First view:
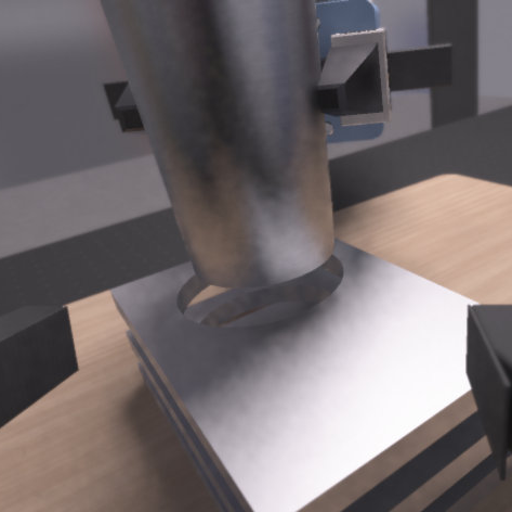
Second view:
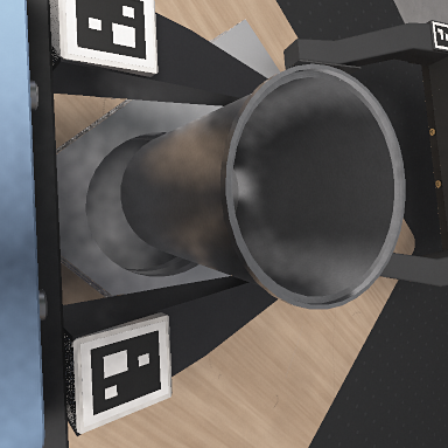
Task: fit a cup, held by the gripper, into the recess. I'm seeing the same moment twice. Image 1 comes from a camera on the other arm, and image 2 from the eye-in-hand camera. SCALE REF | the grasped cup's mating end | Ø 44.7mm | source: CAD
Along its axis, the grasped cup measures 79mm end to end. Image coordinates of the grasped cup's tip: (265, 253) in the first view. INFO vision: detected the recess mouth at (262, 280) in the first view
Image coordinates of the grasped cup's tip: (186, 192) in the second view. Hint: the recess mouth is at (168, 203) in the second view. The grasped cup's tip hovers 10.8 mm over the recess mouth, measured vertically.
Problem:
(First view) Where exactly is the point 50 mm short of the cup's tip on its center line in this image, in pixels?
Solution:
(231, 89)
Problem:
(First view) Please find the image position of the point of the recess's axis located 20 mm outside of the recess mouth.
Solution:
(249, 225)
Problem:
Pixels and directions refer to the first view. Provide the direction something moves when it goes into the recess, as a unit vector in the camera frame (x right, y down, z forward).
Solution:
[0.11, 0.89, 0.44]
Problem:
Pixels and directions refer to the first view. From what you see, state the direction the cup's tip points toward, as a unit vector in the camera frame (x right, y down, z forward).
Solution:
[0.11, 0.89, 0.44]
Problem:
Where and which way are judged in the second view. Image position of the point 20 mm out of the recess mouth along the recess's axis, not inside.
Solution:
(191, 203)
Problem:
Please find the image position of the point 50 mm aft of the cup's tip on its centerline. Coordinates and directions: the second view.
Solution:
(263, 189)
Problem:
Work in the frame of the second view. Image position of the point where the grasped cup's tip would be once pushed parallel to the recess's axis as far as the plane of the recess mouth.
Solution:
(174, 193)
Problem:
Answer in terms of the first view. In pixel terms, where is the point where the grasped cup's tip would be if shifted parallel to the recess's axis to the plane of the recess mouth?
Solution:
(271, 283)
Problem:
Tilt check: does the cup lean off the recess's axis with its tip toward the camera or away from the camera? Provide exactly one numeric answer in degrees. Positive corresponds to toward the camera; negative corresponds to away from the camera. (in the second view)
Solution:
0.0
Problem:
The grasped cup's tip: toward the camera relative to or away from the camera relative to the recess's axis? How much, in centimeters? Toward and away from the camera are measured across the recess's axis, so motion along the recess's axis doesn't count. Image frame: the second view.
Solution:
away, 0.22 cm
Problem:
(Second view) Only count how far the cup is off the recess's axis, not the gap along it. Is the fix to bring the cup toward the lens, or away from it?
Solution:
Toward the lens, 2.2 mm.
